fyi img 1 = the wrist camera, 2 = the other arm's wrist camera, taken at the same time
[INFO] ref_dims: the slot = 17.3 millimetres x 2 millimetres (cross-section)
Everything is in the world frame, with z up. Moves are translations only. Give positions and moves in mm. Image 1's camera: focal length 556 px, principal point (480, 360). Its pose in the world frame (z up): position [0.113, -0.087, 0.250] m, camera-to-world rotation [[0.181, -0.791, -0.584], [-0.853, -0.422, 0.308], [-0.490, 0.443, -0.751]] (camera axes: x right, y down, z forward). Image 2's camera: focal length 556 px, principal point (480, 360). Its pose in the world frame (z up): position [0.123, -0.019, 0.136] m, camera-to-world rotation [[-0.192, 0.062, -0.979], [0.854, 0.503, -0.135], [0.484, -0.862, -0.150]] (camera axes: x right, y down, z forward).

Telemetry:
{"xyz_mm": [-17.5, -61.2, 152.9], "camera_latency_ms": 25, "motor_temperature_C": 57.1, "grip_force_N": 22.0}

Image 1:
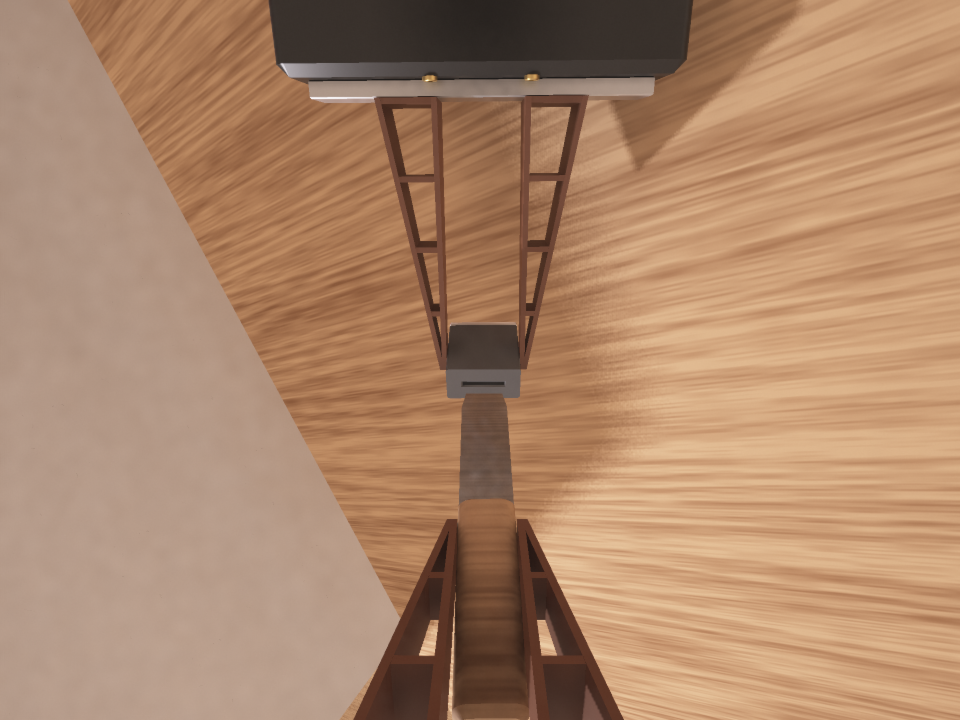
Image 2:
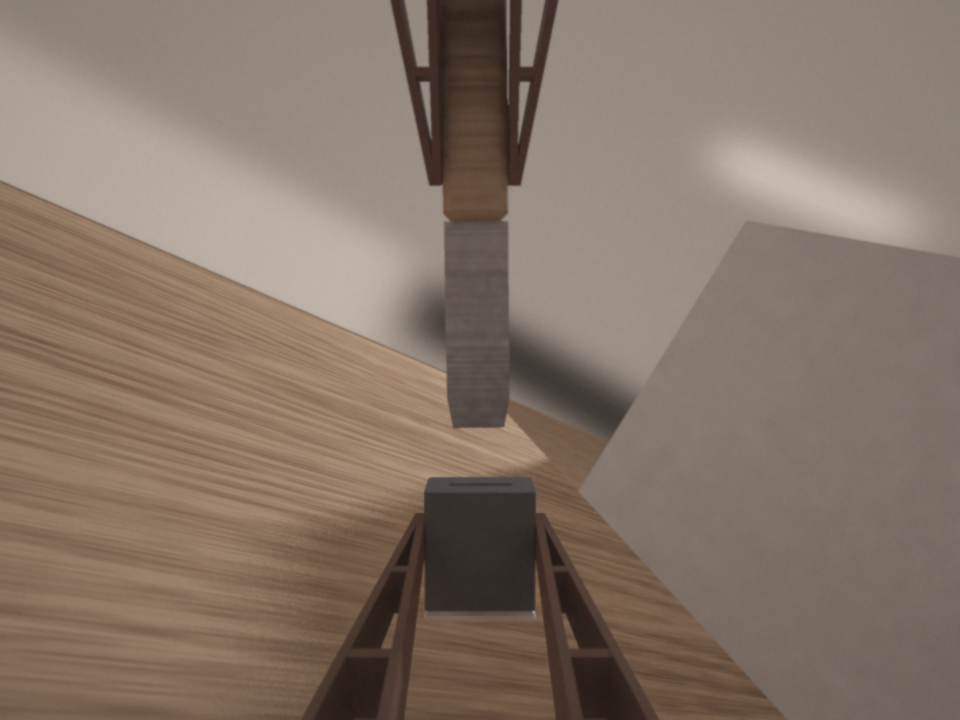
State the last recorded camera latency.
25 ms

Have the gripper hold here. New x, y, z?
[-17.5, -61.2, 152.9]
